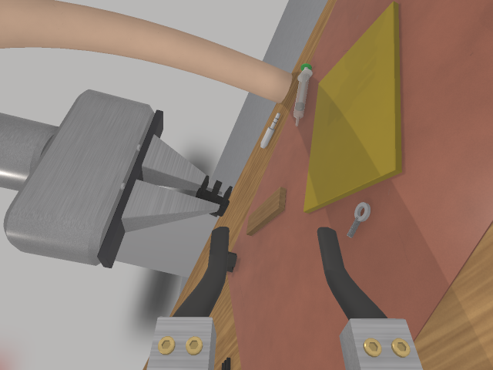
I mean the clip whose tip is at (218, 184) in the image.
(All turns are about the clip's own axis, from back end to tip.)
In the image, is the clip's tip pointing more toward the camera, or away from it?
Toward

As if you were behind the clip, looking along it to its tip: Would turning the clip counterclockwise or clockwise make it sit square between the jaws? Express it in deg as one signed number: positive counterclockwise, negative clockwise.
-12

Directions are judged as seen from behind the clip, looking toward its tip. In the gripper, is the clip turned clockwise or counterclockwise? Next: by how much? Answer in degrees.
Counterclockwise, 12 deg

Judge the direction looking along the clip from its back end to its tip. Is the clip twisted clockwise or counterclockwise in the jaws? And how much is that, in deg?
Counterclockwise, 12 deg
